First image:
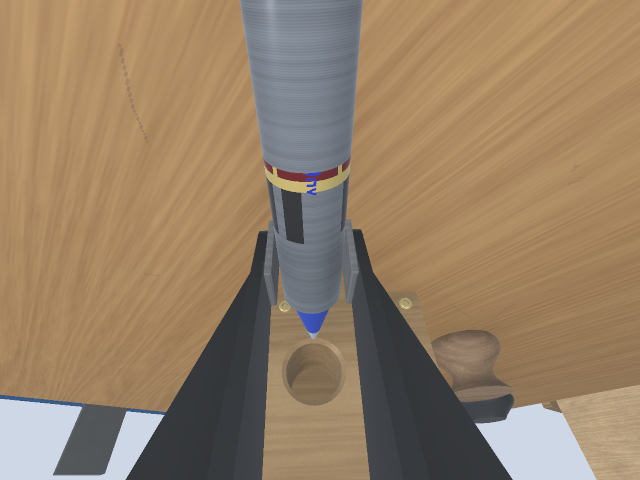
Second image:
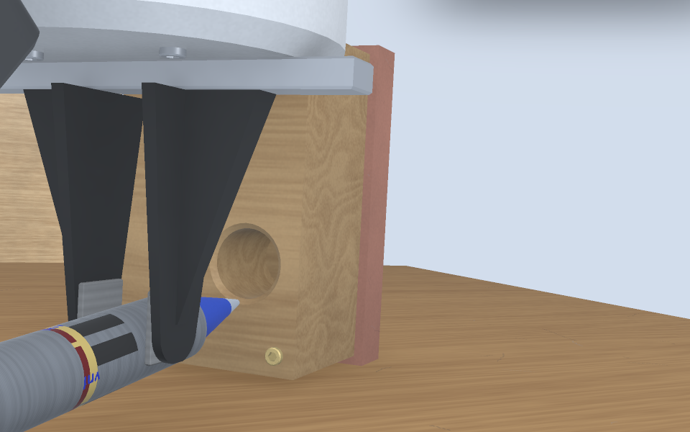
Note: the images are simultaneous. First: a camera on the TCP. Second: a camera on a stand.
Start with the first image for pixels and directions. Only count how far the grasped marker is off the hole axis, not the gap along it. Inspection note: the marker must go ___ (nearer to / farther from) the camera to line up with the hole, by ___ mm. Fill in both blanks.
Nearer to, 9.8 mm
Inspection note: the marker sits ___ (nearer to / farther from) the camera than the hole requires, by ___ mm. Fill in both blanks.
Farther from, 9.8 mm
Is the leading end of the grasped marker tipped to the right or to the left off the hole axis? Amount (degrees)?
right, 1°
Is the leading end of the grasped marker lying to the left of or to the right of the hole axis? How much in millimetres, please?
left, 0.2 mm
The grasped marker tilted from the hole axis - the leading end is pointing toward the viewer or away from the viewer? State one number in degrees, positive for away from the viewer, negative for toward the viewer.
-5
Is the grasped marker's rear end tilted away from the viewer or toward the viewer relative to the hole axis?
away
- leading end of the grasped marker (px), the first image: x=313, y=336
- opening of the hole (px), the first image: x=314, y=369
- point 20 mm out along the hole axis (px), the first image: x=314, y=346
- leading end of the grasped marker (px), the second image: x=236, y=302
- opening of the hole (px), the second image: x=244, y=263
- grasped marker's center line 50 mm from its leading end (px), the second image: x=114, y=348
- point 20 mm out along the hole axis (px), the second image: x=202, y=268
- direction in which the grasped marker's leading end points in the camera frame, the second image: [0.38, -0.09, 0.92]
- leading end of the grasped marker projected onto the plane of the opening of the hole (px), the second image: x=242, y=301
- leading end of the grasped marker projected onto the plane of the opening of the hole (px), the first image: x=313, y=339
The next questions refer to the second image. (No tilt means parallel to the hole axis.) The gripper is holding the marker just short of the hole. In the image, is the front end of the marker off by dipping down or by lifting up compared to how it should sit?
up
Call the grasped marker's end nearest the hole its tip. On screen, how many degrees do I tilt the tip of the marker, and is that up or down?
5°, down
